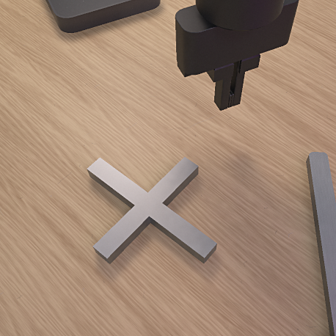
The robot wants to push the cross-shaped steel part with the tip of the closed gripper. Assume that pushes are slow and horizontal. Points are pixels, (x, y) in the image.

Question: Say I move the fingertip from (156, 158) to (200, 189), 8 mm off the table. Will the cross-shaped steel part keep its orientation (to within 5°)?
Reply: No
